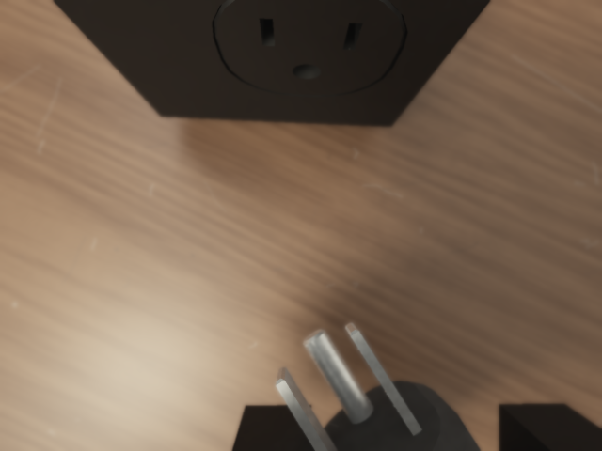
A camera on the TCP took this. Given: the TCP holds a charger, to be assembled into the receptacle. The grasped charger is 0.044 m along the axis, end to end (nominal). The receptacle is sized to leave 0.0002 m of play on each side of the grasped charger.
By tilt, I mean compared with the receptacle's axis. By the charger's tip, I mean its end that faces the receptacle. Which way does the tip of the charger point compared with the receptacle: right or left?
Left
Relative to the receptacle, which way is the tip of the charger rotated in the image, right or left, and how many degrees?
Left, 34 degrees
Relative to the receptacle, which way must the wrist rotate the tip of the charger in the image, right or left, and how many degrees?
Right, 34 degrees
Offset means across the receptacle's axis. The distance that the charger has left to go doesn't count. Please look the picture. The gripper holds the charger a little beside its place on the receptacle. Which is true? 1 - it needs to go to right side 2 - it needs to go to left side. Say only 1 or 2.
2
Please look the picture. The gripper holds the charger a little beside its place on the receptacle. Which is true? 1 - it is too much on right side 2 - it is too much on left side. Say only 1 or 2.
1
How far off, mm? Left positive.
-2.5 mm
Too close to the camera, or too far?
Too far.
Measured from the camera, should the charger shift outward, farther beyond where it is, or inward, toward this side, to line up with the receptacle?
Inward
